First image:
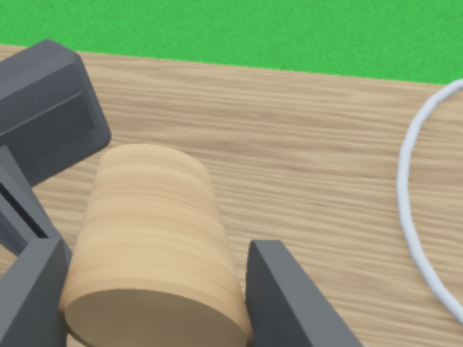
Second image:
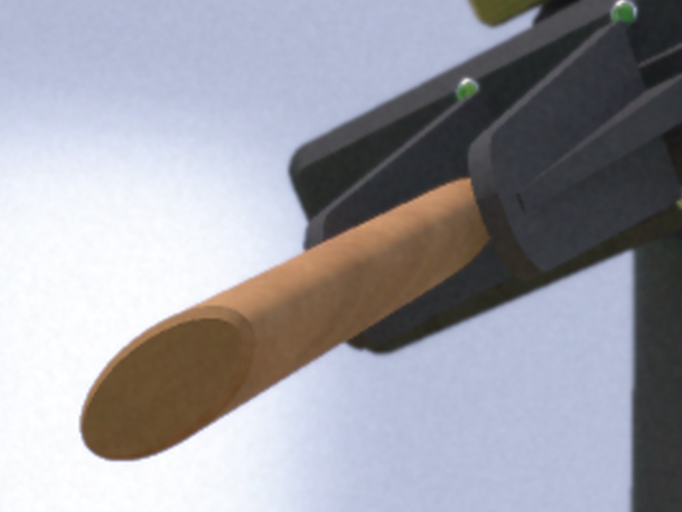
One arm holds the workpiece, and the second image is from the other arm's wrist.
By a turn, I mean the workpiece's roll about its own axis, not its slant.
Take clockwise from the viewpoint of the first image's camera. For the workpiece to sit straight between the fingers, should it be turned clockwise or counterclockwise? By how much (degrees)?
11° counterclockwise
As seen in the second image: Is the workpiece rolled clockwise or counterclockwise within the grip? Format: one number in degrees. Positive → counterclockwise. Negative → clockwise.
11
